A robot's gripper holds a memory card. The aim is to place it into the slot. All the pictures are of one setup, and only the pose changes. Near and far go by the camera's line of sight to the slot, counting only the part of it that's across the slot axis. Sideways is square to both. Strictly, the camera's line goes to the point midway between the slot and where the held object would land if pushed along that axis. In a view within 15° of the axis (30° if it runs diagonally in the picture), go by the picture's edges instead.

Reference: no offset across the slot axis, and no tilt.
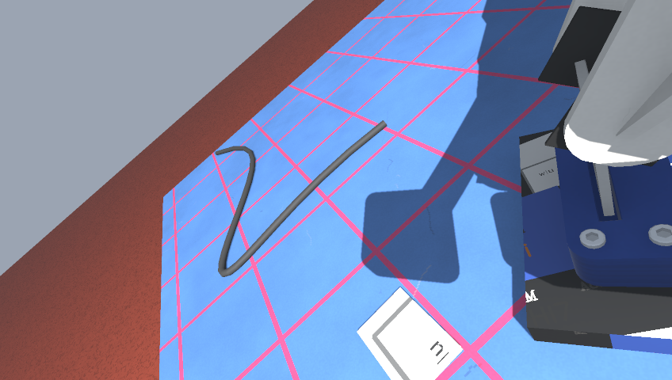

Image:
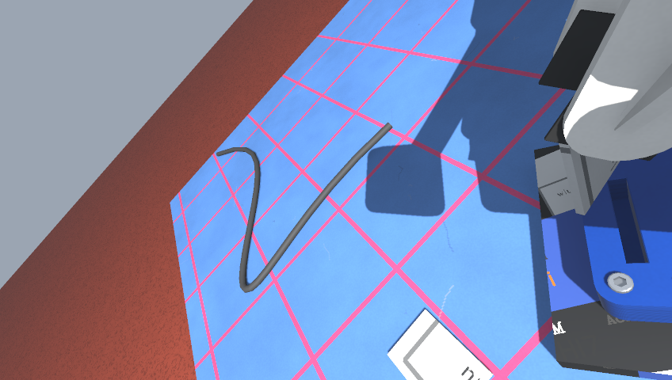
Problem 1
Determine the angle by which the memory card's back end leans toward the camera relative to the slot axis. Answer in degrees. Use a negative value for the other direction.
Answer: -8
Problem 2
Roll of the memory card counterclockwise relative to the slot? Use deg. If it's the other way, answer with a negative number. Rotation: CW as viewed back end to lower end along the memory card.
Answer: -30
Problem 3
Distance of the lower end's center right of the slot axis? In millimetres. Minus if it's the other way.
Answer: -3.8
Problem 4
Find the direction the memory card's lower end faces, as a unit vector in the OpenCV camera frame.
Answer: [0.55, 0.63, 0.55]

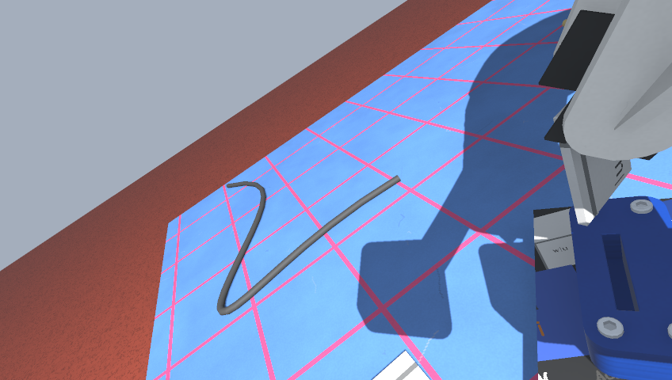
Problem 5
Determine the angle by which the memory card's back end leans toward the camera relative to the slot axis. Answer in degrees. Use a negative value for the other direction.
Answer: -3
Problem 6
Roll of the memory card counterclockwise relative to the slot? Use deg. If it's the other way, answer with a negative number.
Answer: -29
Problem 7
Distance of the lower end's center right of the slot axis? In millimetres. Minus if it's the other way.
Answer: -0.8
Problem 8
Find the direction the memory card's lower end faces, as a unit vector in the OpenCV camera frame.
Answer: [0.48, 0.78, 0.41]

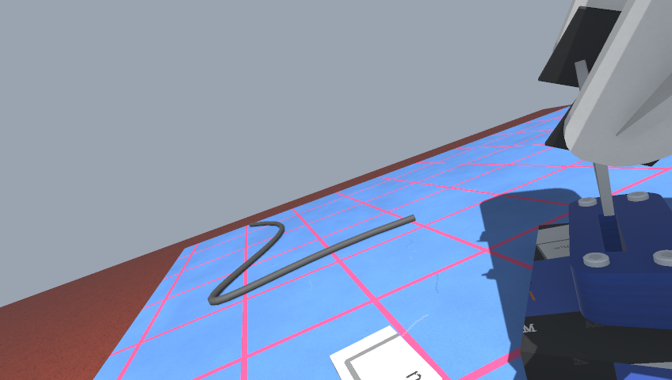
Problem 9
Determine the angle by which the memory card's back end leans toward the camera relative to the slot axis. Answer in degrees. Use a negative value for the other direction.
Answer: 32
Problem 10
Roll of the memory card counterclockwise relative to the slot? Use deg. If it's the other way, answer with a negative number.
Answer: 0
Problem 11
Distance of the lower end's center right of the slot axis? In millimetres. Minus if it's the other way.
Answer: 0.1
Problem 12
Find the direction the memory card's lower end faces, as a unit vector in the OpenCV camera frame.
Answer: [0.55, 0.63, 0.55]

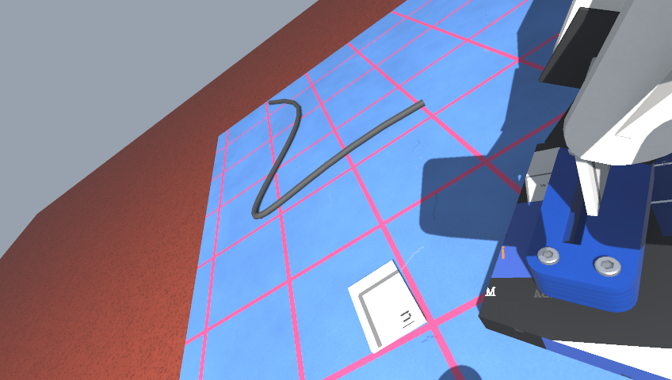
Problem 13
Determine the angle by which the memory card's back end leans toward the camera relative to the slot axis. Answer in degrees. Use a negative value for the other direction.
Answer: 1
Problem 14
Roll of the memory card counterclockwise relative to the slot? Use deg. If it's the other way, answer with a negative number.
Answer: -2
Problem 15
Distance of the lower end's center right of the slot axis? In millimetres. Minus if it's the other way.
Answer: 5.8
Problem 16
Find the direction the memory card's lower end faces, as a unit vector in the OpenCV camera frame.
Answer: [0.55, 0.63, 0.55]

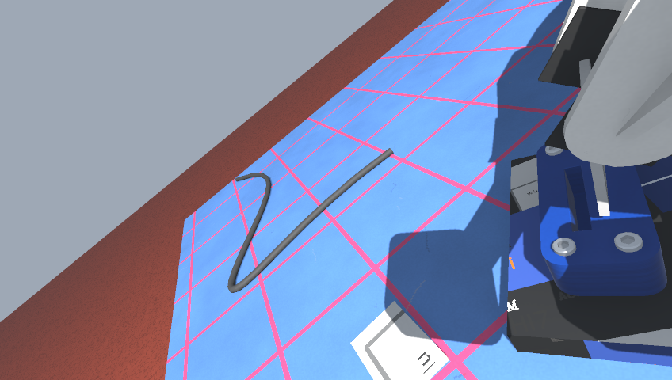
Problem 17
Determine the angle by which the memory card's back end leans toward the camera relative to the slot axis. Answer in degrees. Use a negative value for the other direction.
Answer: 6
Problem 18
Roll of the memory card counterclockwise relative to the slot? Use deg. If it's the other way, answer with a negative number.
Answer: -4
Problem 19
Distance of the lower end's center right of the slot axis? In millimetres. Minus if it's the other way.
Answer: 6.5
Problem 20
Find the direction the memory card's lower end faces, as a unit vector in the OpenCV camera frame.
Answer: [0.55, 0.63, 0.55]

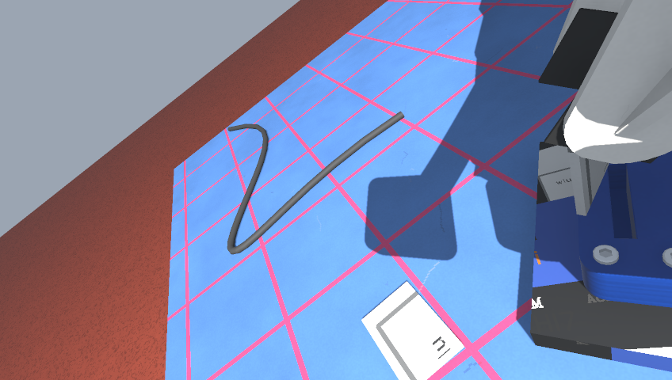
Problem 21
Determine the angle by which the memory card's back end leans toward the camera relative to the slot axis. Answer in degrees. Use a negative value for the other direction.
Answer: 0
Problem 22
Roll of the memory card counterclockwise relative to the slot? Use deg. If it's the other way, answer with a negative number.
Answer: -18
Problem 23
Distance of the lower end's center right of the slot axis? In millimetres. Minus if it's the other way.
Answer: -5.1
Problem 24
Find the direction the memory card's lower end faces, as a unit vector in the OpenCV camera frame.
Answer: [0.51, 0.64, 0.58]

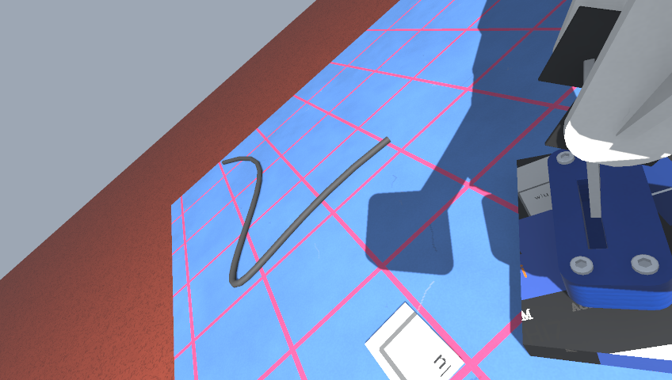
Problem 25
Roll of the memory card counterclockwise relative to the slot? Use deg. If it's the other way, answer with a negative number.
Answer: -6
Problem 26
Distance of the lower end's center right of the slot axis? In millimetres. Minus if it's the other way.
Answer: 2.3
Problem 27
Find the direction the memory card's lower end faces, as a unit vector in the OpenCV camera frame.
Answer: [0.49, 0.65, 0.57]
